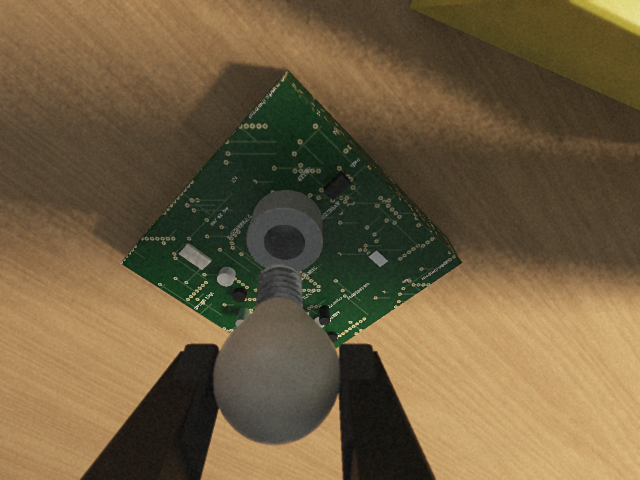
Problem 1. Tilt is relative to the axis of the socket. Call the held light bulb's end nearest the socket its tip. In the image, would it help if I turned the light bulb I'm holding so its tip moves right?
Yes
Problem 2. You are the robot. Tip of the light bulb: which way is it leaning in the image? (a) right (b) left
b
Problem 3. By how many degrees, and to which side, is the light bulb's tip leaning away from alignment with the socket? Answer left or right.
5.5 degrees, left
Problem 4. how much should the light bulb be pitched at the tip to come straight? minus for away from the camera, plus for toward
-8.7°
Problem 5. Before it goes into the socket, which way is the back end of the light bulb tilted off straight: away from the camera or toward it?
The back end is tilted 8.7° away from the camera.
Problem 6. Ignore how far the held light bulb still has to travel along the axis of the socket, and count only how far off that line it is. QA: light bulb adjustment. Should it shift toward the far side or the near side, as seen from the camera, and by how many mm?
Near side, 0.9 mm
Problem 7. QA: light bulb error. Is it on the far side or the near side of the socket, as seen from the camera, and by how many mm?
Far side, 0.9 mm
